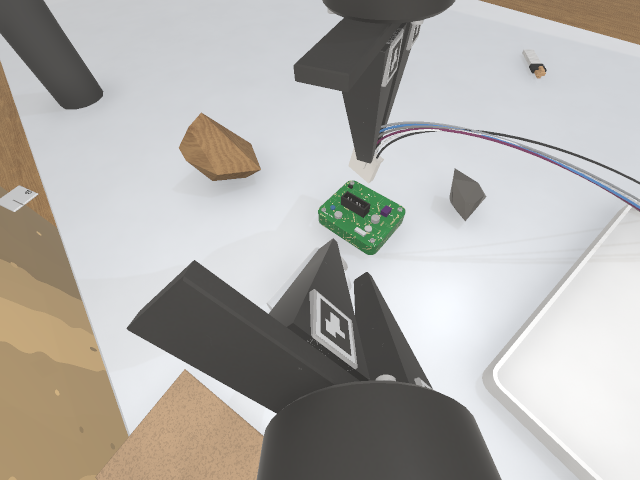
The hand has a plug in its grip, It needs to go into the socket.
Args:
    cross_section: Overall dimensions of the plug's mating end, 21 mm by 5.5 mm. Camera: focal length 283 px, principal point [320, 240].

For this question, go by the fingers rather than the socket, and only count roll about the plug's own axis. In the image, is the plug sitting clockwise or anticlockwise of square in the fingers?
clockwise
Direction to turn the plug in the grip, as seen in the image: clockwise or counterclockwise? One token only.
counterclockwise
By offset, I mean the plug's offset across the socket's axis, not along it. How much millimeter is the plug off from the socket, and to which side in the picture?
2 mm to the right
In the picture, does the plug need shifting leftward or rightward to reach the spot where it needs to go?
It needs shifting leftward.
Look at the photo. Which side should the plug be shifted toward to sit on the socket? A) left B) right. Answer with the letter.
A
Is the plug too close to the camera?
No.
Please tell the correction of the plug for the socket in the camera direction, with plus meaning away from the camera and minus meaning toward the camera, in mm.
-2 mm
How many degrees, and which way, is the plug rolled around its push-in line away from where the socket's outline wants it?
5° clockwise.
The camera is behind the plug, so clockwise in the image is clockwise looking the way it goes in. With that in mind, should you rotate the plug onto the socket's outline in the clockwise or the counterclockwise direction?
Rotate it in the counterclockwise direction.
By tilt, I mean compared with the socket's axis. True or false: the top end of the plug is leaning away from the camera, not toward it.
False
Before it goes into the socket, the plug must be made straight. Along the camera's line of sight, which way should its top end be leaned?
Away from the camera
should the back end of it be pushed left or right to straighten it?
left
